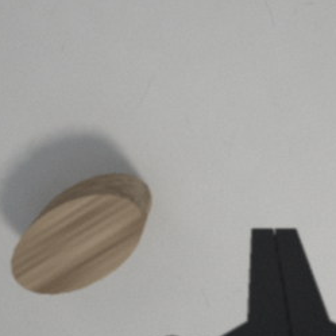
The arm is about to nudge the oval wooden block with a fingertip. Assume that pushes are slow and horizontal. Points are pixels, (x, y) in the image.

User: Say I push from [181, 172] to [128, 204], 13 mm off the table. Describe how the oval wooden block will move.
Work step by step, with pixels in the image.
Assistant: In the image, it goes mostly left.
The center of mass is at [83, 232].
The push's line passes through the center of mass.
Pushing left, through the center of mass, slides it with almost no turn.
Answer: It slides along with almost no turn.
